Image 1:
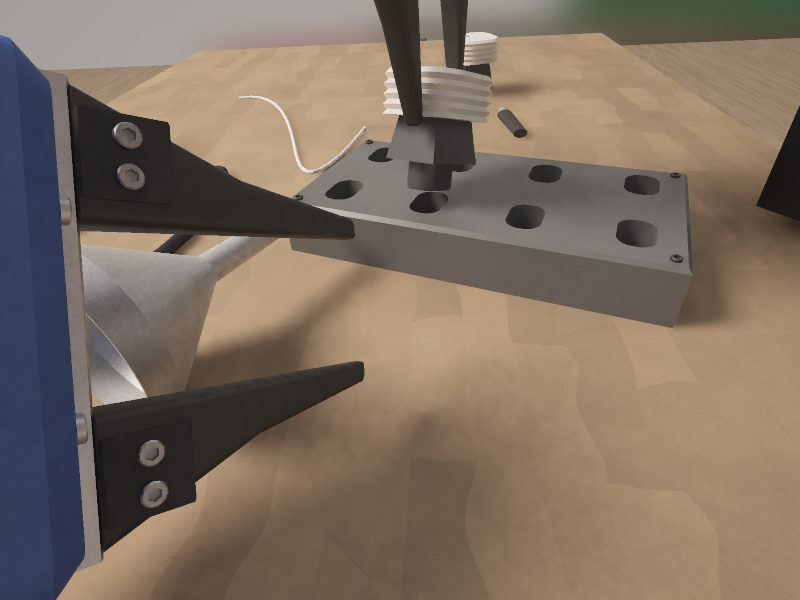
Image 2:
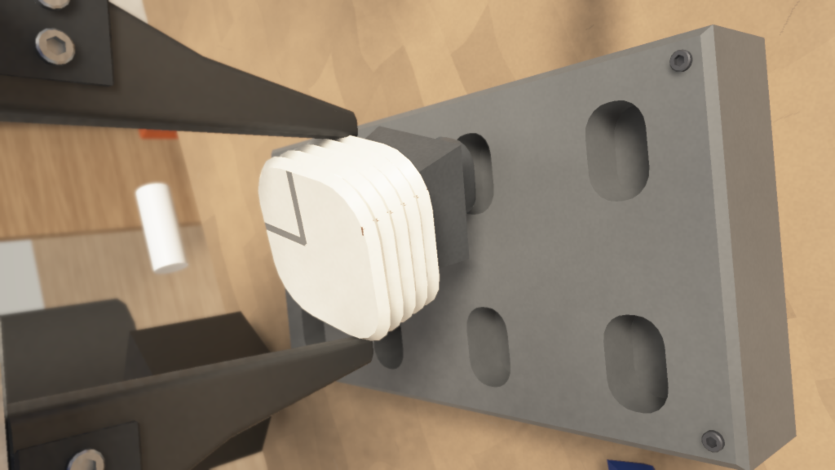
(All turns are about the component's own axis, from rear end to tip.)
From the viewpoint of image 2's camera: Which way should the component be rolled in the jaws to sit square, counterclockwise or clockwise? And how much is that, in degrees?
19.6 deg counterclockwise
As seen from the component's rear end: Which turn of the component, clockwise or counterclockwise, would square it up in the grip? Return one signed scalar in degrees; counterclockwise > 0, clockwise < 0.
19.6
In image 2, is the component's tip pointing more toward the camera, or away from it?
Away
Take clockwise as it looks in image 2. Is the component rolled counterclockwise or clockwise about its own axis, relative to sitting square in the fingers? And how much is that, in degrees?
19.6 deg clockwise
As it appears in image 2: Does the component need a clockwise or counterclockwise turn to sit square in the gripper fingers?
Counterclockwise
